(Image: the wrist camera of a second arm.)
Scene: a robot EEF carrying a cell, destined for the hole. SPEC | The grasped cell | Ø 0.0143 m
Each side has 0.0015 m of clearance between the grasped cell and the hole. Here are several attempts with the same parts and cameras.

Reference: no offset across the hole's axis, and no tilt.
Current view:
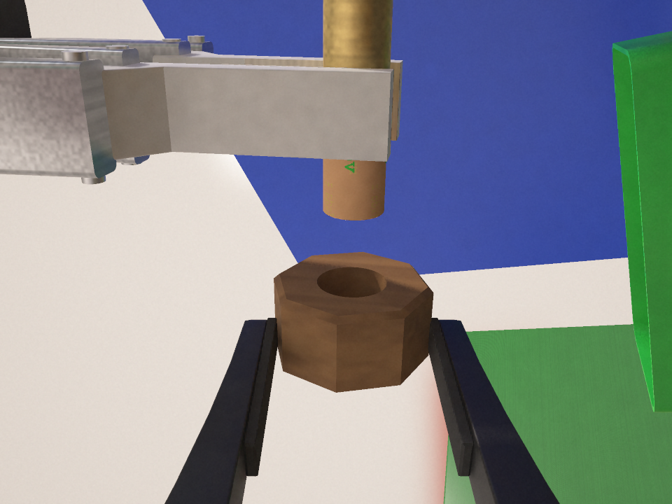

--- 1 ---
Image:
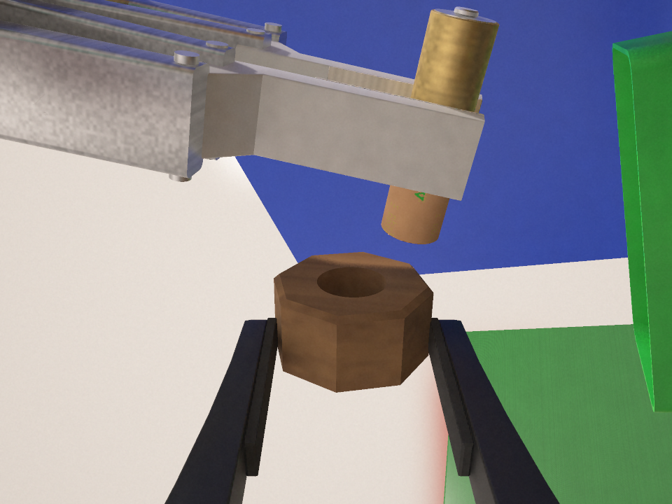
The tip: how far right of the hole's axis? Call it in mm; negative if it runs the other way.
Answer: 13.5

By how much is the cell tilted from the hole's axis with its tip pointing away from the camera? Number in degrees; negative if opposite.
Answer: 4.5

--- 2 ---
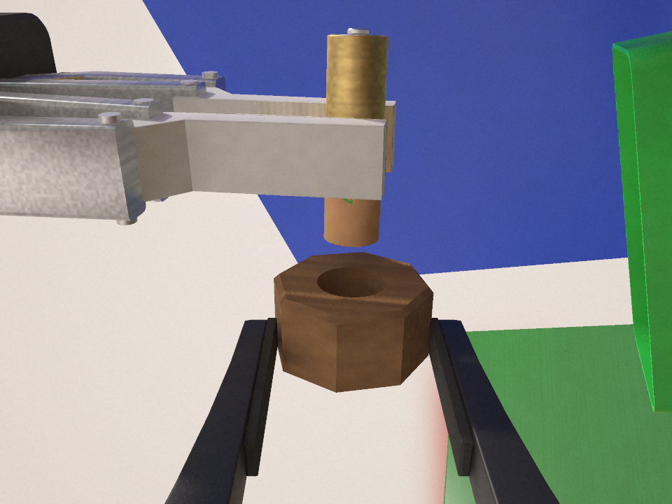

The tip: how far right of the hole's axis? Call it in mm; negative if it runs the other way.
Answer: -0.4

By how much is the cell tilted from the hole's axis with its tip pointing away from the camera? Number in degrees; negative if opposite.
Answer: -2.9

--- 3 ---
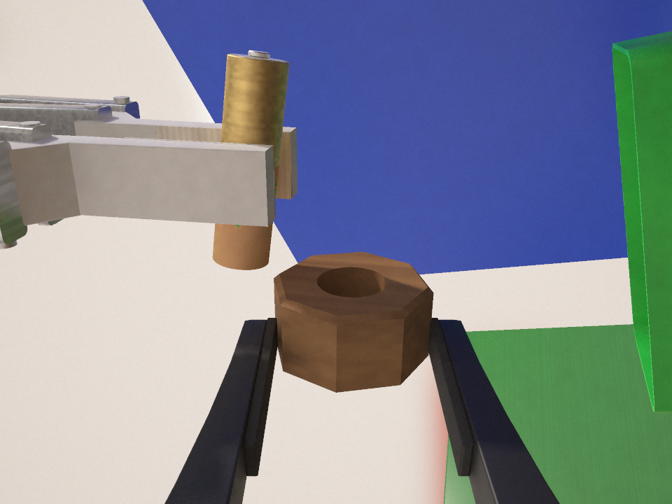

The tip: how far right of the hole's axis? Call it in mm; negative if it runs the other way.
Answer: -27.7

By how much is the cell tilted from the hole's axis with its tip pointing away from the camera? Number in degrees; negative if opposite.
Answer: -2.9

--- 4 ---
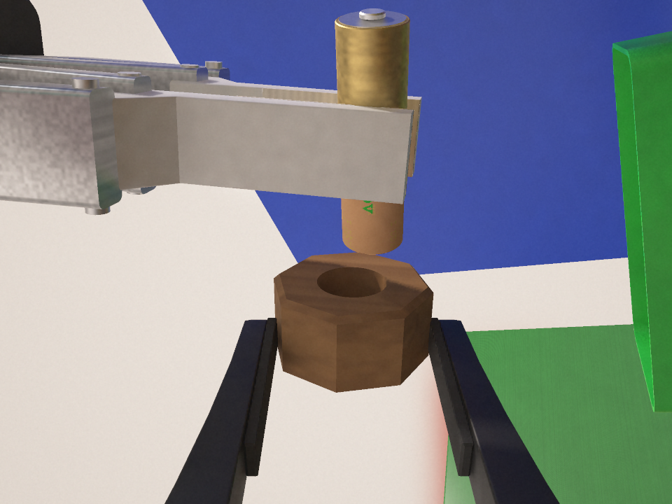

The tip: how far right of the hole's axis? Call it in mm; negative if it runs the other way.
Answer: 4.7

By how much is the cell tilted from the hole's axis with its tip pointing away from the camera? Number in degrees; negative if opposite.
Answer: 11.7

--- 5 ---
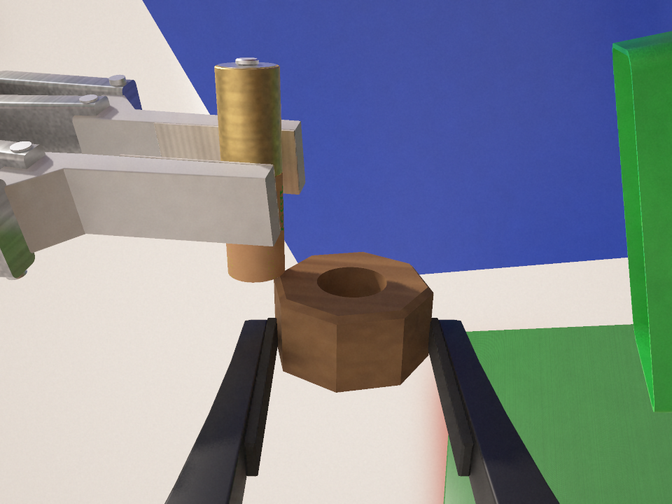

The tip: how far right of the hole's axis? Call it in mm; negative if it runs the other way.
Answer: -23.6

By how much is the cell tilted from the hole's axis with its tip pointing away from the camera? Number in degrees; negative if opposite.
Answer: 0.0
